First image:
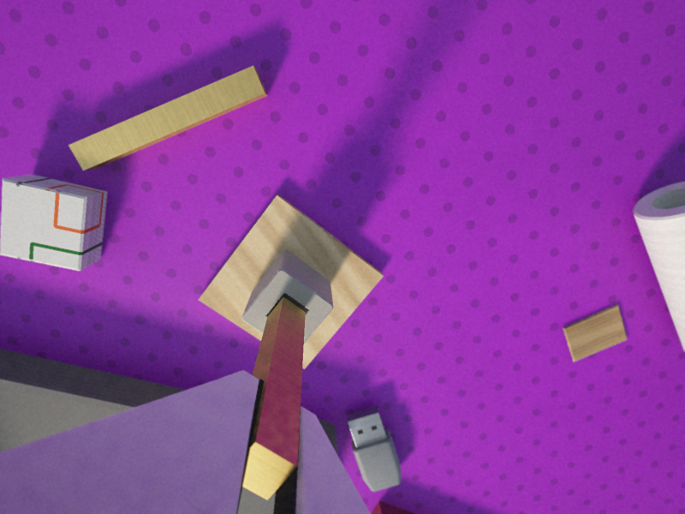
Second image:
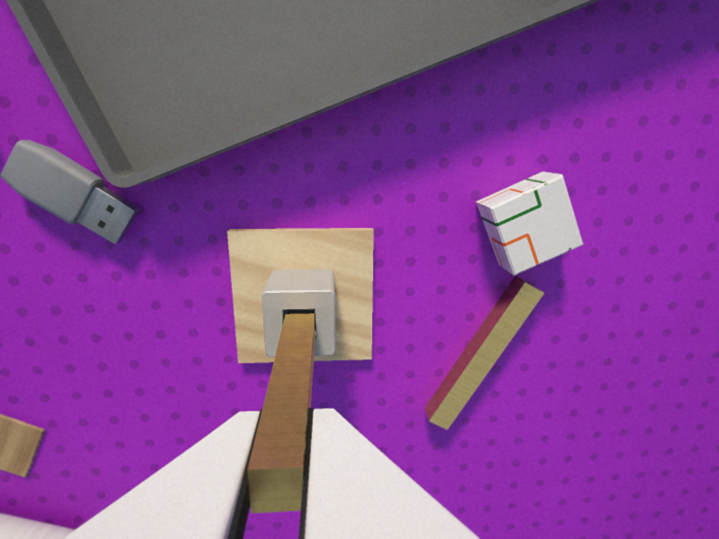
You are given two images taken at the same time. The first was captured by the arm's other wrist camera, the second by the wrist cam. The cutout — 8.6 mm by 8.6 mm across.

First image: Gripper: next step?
It's lined up and straight, so slide it straight in.

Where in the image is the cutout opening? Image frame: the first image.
(287, 312)

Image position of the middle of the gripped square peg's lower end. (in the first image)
(286, 314)

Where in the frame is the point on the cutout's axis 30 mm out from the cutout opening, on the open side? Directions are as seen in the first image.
(279, 370)

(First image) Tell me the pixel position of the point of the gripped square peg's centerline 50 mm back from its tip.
(266, 440)

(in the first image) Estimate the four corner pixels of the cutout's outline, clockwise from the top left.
(284, 293), (309, 310), (290, 332), (266, 315)

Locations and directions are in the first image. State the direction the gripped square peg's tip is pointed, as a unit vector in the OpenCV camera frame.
[-0.06, -0.28, 0.96]

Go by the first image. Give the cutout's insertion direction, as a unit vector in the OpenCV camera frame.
[-0.07, -0.28, 0.96]

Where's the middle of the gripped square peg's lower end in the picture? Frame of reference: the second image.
(300, 327)

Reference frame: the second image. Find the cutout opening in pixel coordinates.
(299, 324)

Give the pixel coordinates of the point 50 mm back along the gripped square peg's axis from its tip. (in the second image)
(281, 457)

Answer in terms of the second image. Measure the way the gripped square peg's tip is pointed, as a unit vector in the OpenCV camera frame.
[-0.07, -0.28, 0.96]

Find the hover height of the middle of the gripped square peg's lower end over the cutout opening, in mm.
2 mm

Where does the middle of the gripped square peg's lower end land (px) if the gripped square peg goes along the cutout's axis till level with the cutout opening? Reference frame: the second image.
(300, 324)

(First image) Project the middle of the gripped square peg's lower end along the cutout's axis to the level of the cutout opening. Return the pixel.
(286, 312)
